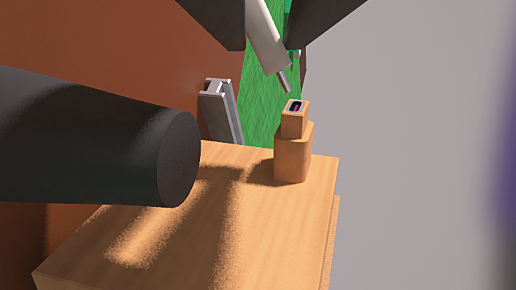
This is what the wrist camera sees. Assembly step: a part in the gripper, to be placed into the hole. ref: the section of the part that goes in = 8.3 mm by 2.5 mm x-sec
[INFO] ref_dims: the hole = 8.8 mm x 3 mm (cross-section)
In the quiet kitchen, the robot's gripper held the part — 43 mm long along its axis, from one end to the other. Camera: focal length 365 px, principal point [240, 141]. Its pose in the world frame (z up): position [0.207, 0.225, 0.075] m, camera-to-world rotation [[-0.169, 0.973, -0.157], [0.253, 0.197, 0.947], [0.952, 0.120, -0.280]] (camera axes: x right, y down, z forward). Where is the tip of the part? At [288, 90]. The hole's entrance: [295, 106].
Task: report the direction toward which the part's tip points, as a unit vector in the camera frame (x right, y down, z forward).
[0.44, 0.88, 0.20]
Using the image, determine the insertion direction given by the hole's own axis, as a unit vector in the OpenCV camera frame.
[0.02, 0.89, 0.46]
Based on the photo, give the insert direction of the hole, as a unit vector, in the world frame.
[0.79, 0.62, 0.00]
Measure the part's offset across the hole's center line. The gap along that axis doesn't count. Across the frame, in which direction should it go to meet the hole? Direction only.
right
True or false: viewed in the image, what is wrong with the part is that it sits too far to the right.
False
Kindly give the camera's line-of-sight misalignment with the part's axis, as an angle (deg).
82
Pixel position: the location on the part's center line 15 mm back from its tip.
[267, 45]
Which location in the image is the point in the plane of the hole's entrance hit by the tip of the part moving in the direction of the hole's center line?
[287, 105]
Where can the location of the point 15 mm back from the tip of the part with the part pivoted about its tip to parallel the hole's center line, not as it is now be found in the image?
[289, 41]
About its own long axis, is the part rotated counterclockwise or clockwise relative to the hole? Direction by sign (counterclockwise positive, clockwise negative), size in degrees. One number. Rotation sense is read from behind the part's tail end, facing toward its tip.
+17
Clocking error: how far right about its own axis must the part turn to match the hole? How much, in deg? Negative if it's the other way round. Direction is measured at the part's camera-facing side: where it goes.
-17
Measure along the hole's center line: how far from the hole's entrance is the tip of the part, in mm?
5 mm
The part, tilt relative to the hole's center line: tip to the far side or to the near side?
Near side
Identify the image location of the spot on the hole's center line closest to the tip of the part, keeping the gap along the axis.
[296, 91]
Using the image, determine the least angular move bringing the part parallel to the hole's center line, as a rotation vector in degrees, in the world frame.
[-17, 22, 5]
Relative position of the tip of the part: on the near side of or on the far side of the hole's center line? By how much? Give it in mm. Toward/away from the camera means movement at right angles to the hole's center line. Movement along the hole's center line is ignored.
0 mm
